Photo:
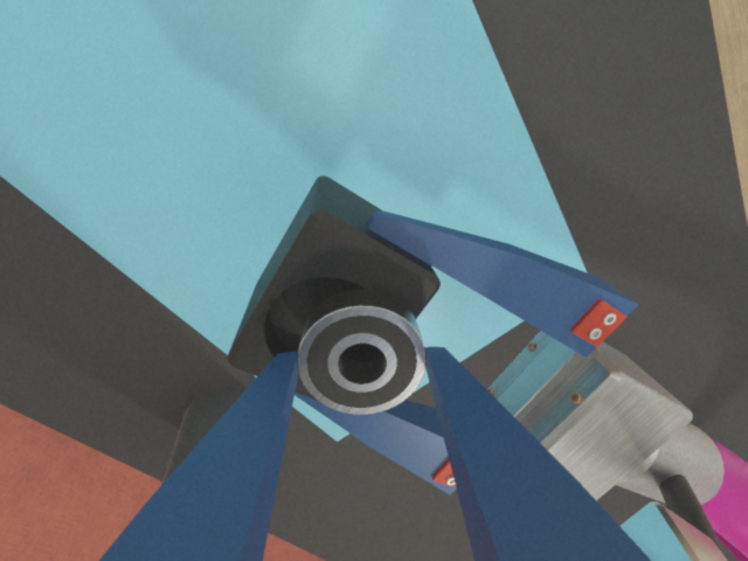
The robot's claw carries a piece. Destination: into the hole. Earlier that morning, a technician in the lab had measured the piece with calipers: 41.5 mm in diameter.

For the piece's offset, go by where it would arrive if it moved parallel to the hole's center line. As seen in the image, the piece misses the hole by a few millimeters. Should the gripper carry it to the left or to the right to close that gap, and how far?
To the left, 11.9 mm
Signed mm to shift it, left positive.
11.9 mm
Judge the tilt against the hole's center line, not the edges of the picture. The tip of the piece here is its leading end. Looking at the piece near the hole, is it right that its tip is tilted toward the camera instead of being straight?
No
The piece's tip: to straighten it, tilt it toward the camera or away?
Toward, by 3°.
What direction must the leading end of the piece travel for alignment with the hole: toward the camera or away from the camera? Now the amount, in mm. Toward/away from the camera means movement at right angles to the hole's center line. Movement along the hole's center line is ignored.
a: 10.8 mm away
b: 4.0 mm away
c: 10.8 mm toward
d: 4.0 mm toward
d
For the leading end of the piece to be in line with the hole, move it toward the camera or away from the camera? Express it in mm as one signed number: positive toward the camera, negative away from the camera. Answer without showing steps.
4.0
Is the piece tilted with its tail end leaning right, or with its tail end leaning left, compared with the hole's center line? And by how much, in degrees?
3° left
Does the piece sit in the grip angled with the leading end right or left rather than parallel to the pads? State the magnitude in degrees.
0°
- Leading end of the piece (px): (361, 343)
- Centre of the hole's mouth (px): (326, 333)
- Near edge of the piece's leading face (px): (359, 289)
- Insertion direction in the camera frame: [-0.10, -0.43, 0.90]
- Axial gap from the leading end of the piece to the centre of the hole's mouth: 1.6 mm
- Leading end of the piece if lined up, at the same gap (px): (326, 335)
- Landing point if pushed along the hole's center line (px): (361, 340)
